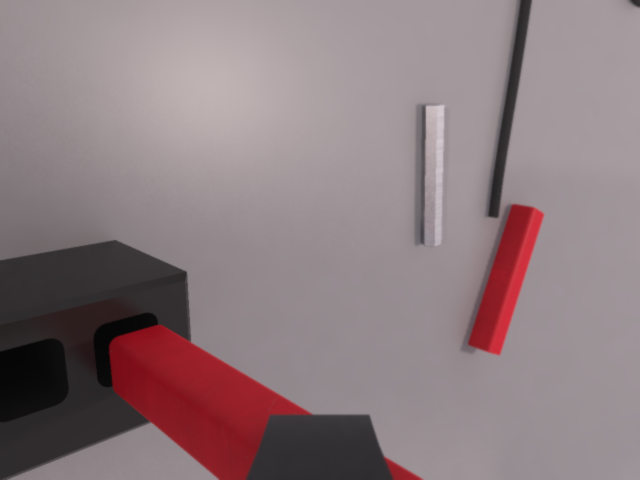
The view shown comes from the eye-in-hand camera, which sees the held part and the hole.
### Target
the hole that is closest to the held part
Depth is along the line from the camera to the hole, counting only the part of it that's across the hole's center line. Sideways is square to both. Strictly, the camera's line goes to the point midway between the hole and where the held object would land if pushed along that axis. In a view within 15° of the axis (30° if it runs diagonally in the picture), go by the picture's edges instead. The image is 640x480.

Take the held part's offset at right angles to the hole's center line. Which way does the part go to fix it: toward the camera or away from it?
Toward the camera, 2.4 mm.
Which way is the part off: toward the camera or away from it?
Away from the camera, 2.4 mm.
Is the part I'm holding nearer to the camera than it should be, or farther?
It's farther than it should be.
